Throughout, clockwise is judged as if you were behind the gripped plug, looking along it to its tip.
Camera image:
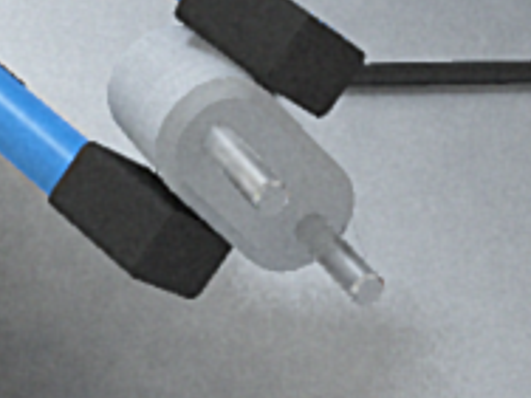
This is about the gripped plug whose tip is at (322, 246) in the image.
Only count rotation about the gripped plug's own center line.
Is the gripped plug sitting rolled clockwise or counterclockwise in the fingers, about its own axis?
counterclockwise

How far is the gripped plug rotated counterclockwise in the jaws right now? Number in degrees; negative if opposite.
10
